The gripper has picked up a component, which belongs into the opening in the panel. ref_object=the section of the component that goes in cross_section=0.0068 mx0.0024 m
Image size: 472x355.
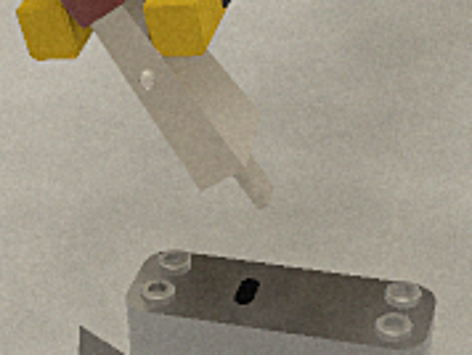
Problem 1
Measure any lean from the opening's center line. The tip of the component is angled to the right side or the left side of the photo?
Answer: It is angled to the right side.
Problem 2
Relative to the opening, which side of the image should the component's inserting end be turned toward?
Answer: Left
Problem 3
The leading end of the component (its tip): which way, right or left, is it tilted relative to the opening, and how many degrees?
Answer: Right, 34.0°
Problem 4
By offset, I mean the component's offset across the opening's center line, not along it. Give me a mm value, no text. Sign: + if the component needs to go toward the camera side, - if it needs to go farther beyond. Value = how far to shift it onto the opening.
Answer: -1.6
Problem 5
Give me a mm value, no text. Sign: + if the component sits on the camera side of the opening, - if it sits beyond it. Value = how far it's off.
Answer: 1.6
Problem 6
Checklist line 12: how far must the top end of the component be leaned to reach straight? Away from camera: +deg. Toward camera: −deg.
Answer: -4.1°
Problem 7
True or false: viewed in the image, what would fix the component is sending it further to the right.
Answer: False
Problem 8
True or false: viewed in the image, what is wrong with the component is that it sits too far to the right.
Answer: True
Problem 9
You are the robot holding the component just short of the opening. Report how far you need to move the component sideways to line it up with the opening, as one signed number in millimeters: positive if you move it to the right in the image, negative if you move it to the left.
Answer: -3.2 mm
